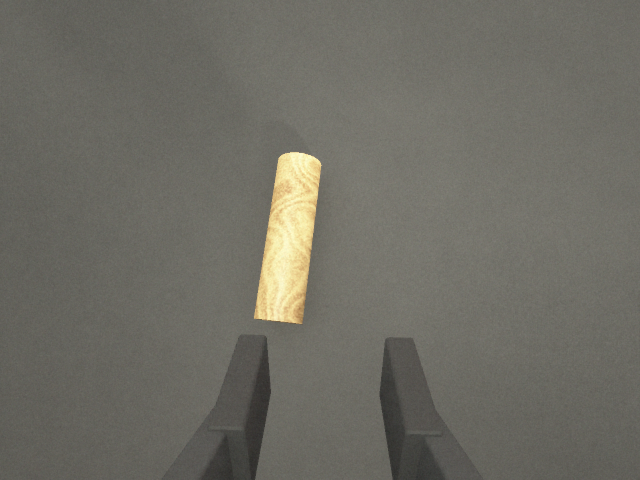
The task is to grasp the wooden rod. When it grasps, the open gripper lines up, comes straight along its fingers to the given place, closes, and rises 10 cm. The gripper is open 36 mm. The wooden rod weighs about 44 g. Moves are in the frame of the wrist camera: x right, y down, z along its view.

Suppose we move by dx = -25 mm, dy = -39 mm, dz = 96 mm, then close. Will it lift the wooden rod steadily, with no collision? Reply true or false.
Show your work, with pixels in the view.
Open fingertips: (250, 241) and (311, 242)
Their height above the table: 34 mm
Way in: clear.
The fingers overlap it by 3 mm from their tips.
They meet a corner or a slope.
That's too steep for friction to hold.
Answer: false
